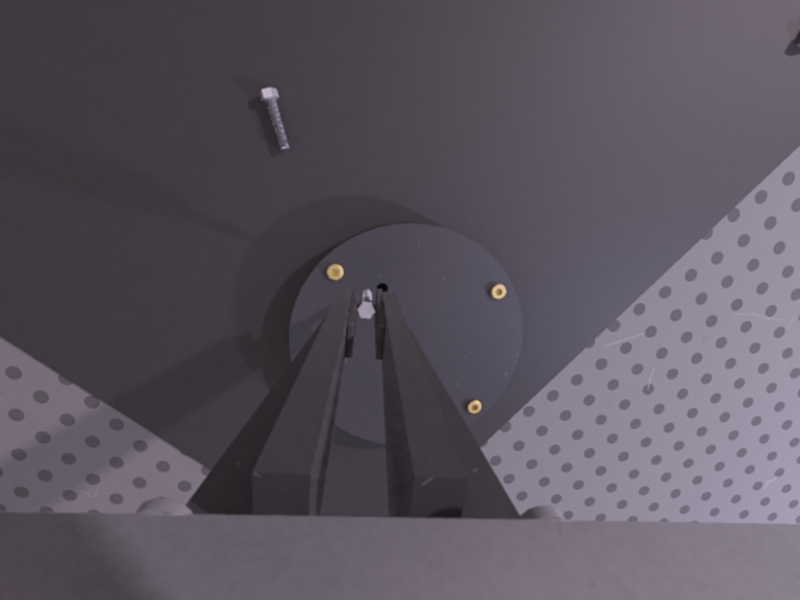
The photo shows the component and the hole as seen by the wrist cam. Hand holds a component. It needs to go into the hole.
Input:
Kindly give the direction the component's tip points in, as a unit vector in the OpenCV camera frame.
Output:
[-0.07, -0.28, 0.96]
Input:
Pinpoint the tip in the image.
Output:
[366, 293]
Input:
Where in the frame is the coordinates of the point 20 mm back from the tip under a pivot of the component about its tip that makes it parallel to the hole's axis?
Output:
[367, 306]
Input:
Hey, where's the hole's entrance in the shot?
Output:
[382, 288]
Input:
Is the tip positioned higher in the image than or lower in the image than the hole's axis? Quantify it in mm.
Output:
higher, 0.7 mm
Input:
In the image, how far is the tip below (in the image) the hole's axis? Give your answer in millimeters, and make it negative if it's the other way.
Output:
-0.7
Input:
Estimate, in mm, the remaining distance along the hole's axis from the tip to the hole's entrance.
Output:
Can't tell exactly from nearly end-on: roughly 0 to 15 mm. A side view would settle it.
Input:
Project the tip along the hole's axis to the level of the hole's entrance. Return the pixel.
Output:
[366, 287]
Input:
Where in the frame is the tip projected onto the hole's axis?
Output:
[383, 295]
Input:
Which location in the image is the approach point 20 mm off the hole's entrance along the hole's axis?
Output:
[384, 299]
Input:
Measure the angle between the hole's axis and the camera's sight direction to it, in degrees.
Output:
13°
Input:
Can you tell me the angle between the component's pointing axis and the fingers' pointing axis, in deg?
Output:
0°
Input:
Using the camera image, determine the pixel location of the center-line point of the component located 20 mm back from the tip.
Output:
[366, 308]
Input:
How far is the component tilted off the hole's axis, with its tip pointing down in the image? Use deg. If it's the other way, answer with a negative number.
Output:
-2
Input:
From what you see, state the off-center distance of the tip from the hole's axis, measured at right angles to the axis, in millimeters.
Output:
7.0 mm
